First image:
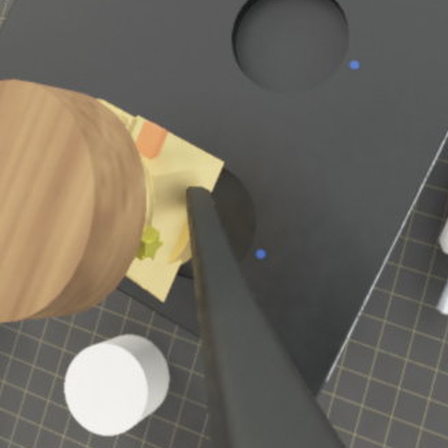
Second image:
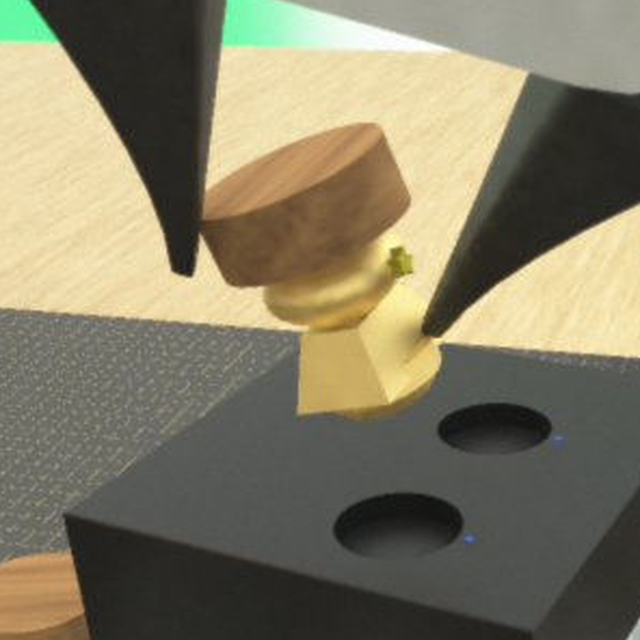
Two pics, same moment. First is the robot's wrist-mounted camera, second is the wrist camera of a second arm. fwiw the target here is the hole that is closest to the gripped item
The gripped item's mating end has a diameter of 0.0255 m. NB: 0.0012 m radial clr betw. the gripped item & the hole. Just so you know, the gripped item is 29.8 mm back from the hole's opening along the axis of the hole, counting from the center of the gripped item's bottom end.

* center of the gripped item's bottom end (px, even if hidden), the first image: (167, 207)
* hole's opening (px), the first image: (197, 219)
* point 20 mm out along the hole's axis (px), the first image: (178, 217)
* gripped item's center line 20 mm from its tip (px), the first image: (109, 203)
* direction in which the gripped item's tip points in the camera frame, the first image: [0.60, 0.15, 0.78]
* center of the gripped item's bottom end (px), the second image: (389, 394)
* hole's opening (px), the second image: (398, 524)
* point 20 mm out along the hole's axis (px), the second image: (392, 441)
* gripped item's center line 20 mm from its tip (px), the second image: (350, 309)
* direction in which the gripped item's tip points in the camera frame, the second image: [0.36, 0.80, 0.49]
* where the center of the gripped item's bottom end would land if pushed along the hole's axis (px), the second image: (398, 520)
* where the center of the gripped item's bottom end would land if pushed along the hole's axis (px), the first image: (197, 211)
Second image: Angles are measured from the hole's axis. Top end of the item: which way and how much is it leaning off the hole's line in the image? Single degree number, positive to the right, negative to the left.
-19°
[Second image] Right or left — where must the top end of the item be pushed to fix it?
It must be pushed to the right.
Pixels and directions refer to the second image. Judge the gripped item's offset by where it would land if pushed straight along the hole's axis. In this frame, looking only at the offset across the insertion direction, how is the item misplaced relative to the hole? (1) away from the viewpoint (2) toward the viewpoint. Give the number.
1
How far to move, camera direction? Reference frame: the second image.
2.0 mm toward the camera.
